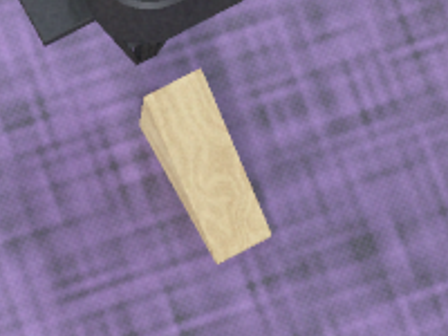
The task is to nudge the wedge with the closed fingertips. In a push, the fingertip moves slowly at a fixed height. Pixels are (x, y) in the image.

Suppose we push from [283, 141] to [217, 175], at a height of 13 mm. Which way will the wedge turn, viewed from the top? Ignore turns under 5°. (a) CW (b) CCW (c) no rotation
a
